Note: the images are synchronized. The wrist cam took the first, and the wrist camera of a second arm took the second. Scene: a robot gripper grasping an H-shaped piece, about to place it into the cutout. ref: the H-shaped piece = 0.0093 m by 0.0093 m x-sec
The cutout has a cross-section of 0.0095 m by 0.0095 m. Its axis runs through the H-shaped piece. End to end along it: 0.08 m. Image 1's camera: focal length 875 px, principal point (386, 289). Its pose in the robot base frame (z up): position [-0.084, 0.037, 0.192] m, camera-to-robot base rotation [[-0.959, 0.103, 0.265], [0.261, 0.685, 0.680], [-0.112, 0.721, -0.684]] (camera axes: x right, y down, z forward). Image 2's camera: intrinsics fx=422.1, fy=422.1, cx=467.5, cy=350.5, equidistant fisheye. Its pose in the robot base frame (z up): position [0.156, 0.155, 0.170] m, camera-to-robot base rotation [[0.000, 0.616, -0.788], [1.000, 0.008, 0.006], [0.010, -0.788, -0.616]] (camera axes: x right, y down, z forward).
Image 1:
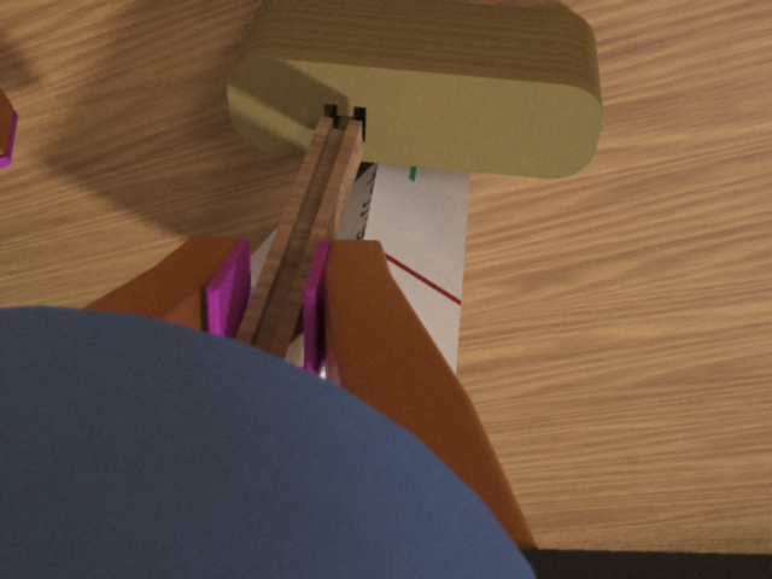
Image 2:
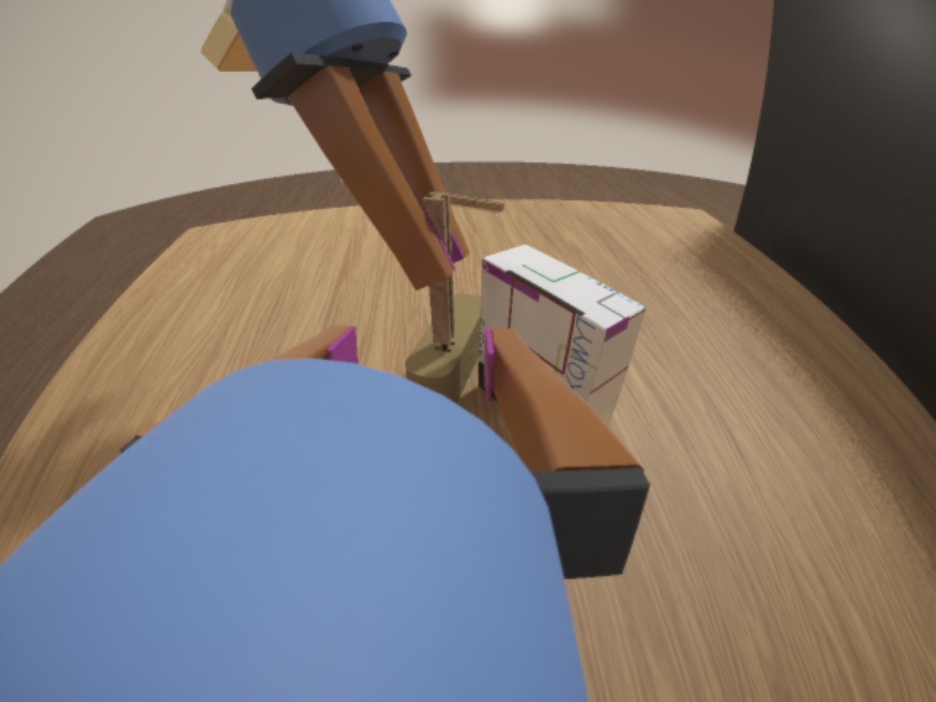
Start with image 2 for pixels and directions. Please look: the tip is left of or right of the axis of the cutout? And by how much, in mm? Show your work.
Tip at (444, 338), cutout at (444, 345)
Gap along the axis ≈ 4.8 mm
Pushed straight in, it lands at (444, 345)
Its miss has a component of 0.0 px left
Scale that way ≈ 1.84 px/mm
Offset = 0.0 / 1.84 = 0.0 mm
Answer: 0.0 mm

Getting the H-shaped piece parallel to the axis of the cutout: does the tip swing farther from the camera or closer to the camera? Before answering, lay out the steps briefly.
If it were straight, the H-shaped piece would be seen about 54° from end-on
It's seen about 51° from end-on
Its back end leans 54 - 51 = 3° closer to the camera, so its tip points farther from the camera
Answer: closer

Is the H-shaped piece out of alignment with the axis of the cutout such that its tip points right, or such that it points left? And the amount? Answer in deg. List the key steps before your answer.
Tip at (444, 338)
50 mm back along its center line: (439, 256)
If it were straight, that would be at (442, 253)
The difference has a component of 2.6 px left
At about 2.13 px/mm, that's 2.6 / 2.13 = 1.2 mm
Its back end leans asin(1.2 / 50) = 1° that way, so its tip points right
Answer: right, 1°
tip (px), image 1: (341, 135)
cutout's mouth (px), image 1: (344, 123)
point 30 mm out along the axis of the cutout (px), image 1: (323, 210)
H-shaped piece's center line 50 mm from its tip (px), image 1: (286, 297)
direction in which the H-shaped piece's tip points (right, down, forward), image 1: [0.17, -0.71, 0.68]
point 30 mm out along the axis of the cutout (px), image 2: (443, 298)
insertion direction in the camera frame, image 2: [-0.01, 0.79, 0.62]
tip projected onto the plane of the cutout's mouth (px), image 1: (345, 123)
